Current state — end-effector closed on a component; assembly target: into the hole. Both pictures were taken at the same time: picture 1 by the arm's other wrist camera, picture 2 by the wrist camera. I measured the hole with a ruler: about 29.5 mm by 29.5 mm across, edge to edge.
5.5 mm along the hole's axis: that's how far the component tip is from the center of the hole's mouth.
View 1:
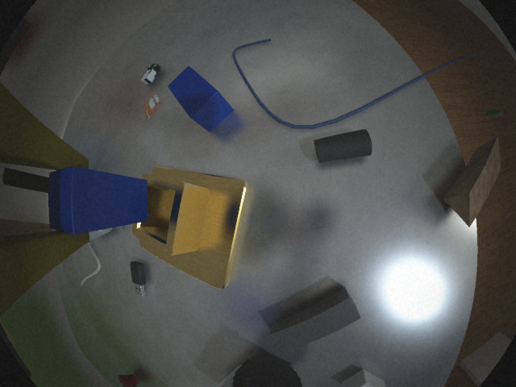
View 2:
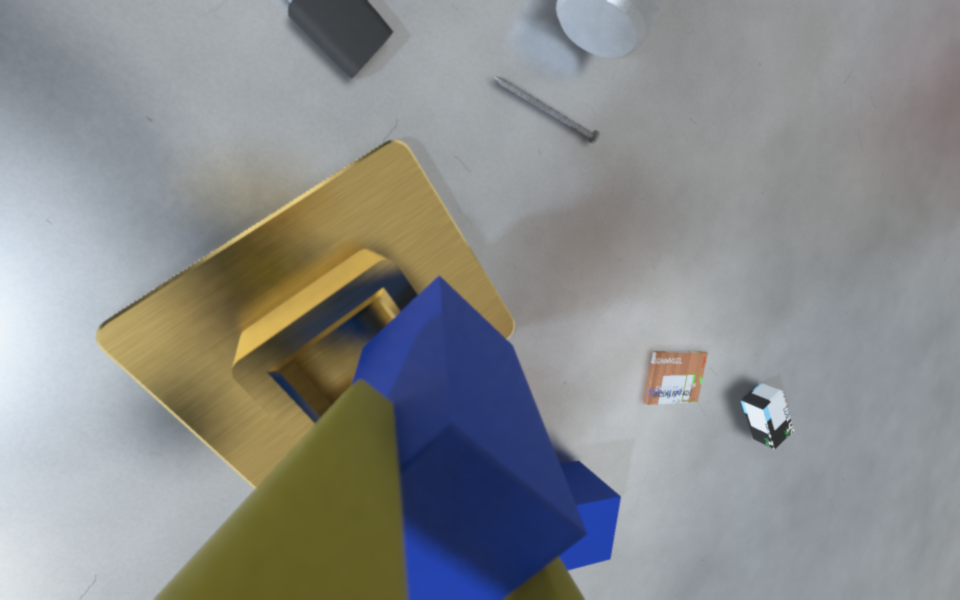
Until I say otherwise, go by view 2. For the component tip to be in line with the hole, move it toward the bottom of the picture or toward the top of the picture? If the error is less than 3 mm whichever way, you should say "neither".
down
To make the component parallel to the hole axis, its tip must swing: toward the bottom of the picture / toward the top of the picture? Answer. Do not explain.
down
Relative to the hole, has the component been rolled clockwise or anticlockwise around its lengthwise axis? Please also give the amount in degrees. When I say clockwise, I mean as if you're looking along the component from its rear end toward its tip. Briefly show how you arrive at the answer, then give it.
Across its tip, its midline runs from (403, 378) to (475, 312)
Matched to the hole, that would run from (396, 370) to (482, 320)
So it's rolled about 13° anticlockwise
Answer: anticlockwise, 13°
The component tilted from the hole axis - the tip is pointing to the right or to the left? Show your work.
Tip at (439, 345)
50 mm back along its center line: (446, 491)
If it were straight, that would be at (543, 437)
The difference has a component of 90.8 px to the left
At about 6.12 px/mm, that's 90.8 / 6.12 = 14.8 mm
Its rear end leans asin(14.8 / 50) = 17° that way, so its tip points to the right
Answer: right
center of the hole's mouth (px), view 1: (153, 211)
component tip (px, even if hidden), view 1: (132, 200)
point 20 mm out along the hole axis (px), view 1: (127, 209)
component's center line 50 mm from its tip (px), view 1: (74, 200)
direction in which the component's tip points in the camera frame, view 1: [0.00, 0.03, 1.00]
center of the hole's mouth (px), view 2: (367, 377)
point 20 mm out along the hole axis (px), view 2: (384, 410)
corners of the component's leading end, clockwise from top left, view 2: (365, 346), (439, 277), (509, 344), (439, 407)
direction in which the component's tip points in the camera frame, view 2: [-0.11, -0.35, 0.93]
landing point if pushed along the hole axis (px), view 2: (432, 339)
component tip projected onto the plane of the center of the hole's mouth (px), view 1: (139, 201)
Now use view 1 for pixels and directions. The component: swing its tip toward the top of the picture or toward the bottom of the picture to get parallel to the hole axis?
down
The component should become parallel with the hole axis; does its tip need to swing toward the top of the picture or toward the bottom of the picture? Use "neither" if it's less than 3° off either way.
down
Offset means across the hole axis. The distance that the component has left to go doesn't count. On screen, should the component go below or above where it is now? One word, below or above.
below
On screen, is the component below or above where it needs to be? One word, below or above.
above
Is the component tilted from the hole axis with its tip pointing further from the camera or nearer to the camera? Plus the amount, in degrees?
further, 19°
